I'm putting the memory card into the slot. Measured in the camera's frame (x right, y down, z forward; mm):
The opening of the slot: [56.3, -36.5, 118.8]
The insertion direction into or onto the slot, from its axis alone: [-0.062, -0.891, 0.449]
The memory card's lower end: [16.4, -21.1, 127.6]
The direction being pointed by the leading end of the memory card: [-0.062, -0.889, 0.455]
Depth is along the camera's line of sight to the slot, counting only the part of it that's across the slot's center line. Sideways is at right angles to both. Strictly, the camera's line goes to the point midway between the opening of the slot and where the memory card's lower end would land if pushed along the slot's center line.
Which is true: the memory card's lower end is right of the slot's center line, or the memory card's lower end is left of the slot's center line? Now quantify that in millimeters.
Left, 43.0 mm

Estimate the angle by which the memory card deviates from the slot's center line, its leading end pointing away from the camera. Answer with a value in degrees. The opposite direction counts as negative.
0.3

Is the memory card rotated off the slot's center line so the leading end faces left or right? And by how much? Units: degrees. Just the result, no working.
Left, 0.1°
